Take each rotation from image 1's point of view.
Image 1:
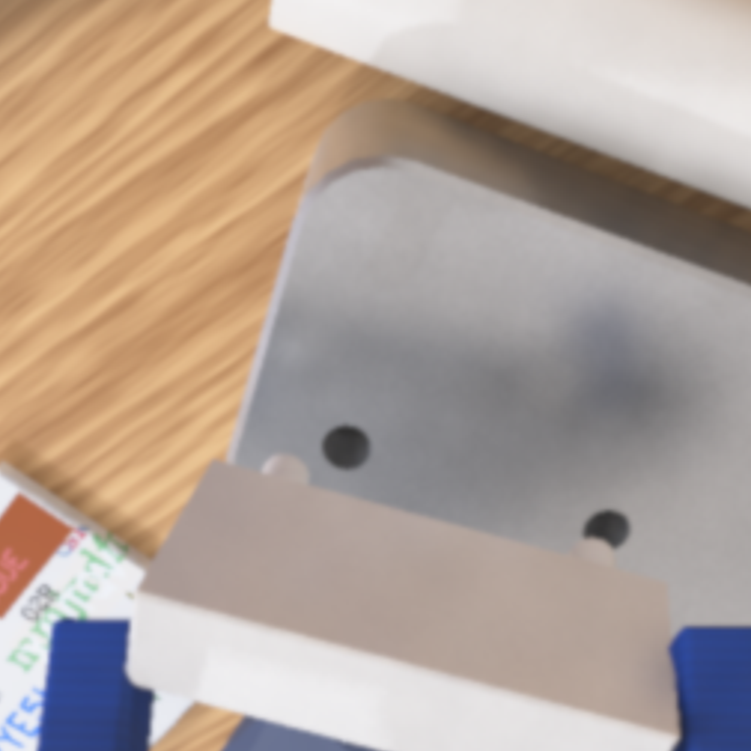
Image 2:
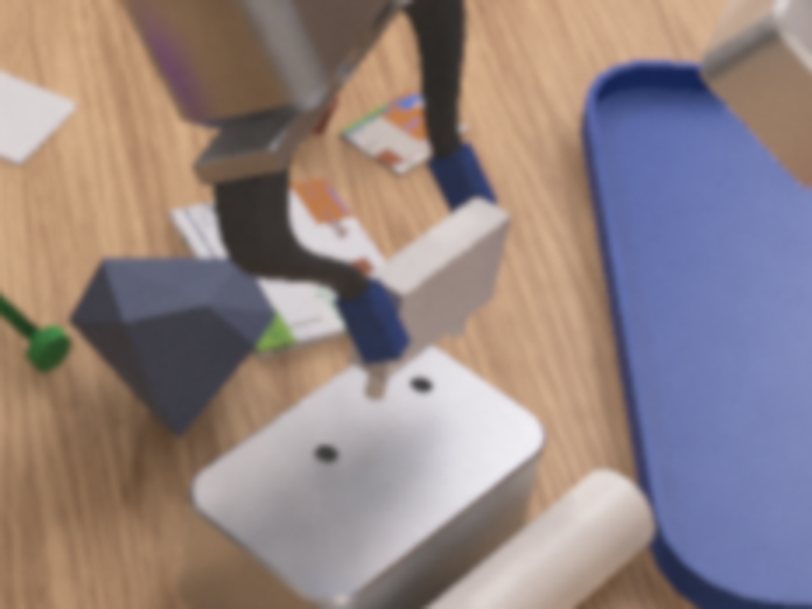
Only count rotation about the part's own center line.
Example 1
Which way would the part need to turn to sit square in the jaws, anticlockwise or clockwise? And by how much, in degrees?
Anticlockwise, 12°
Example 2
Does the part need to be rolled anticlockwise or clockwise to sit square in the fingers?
Anticlockwise
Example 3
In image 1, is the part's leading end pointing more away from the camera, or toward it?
Away
